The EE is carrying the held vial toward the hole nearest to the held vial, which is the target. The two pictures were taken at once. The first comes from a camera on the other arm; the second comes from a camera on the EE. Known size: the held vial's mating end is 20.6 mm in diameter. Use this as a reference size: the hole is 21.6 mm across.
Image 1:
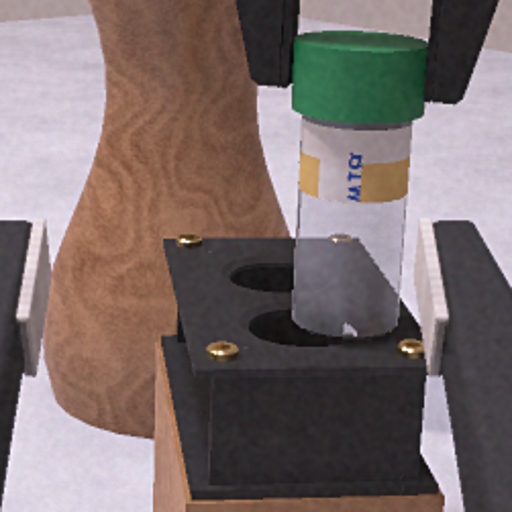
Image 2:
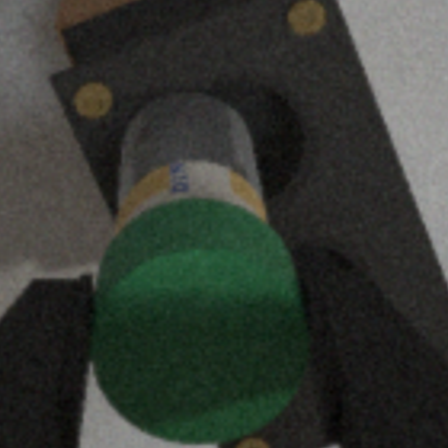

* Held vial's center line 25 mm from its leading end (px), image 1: [352, 199]
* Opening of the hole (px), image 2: [237, 147]
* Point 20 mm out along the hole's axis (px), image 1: [308, 225]
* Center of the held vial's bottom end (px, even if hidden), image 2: [186, 151]
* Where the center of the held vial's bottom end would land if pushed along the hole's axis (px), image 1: [344, 328]
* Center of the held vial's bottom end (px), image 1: [344, 323]
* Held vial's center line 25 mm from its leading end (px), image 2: [191, 224]
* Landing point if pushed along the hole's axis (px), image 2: [186, 148]
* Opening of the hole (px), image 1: [303, 323]
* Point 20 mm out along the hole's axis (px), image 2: [247, 203]
